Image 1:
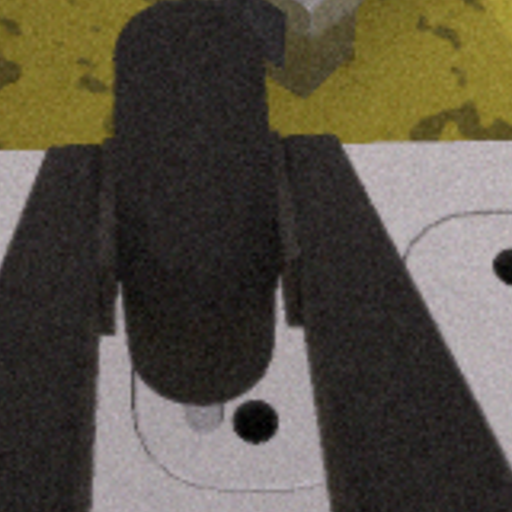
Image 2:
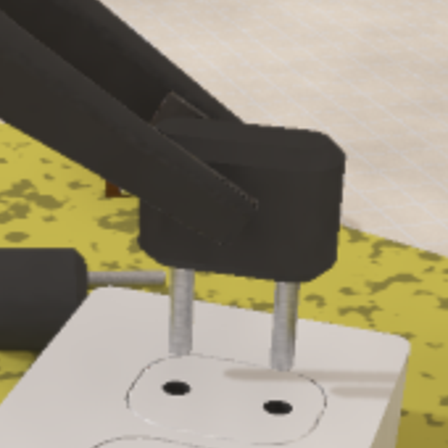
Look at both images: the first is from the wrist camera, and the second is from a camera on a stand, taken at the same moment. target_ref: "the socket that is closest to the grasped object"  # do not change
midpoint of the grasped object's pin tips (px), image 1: (200, 336)
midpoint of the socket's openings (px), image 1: (252, 344)
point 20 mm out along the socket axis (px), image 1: (253, 258)
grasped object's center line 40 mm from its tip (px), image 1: (192, 148)
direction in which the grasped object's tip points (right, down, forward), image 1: [0.05, 0.61, 0.79]
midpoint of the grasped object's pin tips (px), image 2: (230, 359)
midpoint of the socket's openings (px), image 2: (226, 397)
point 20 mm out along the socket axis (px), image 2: (233, 298)
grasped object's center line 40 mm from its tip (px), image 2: (241, 150)
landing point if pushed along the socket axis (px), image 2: (228, 381)
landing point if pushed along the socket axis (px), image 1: (201, 355)

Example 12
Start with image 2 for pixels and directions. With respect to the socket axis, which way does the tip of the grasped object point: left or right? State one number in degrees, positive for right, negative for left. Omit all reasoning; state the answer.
1.2

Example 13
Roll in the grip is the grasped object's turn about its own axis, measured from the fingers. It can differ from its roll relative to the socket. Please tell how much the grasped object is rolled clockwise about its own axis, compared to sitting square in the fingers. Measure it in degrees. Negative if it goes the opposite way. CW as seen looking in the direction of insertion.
0.0

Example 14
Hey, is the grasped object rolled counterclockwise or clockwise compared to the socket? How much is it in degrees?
counterclockwise, 1.7°

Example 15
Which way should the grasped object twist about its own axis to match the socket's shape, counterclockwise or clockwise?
clockwise

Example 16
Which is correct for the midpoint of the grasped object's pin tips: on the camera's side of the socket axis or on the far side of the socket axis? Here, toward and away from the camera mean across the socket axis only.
far side
